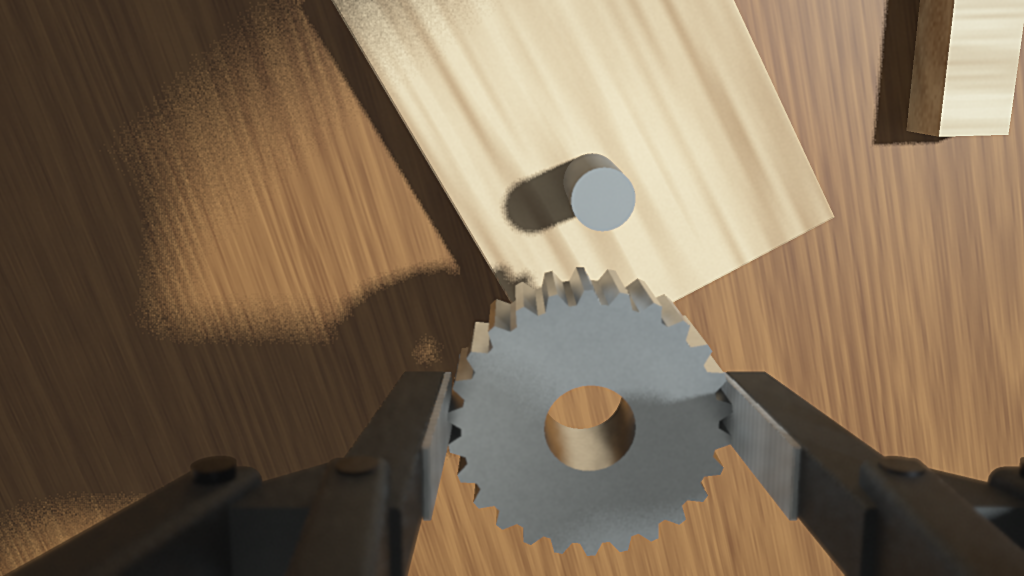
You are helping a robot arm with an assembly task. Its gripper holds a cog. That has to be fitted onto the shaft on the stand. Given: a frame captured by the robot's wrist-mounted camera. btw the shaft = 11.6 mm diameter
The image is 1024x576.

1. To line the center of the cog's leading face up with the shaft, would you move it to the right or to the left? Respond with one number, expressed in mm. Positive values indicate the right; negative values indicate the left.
14.8

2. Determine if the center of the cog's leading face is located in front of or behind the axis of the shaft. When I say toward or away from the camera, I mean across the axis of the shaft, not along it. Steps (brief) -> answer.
Leading end at (581, 391), shaft at (603, 199)
Gap along the axis ≈ 11.8 mm
Pushed straight on, it lands at (576, 366)
Its miss has a component of 148.9 px away from the viewer
Scale that way ≈ 5.16 px/mm
Offset = 148.9 / 5.16 = 28.9 mm
So: Behind
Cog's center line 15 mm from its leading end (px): (589, 425)
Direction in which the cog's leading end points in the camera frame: [0.00, -0.24, 0.97]
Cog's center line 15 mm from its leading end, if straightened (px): (589, 428)
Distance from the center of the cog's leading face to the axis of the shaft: 32.4 mm
